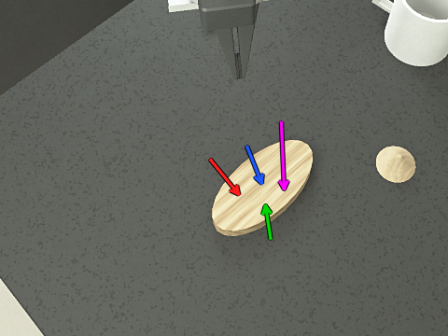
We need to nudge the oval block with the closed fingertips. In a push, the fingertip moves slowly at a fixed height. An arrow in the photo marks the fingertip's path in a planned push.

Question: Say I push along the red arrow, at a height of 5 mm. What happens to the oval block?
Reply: It slides, and turns counterclockwise by about 15° (seen from above).
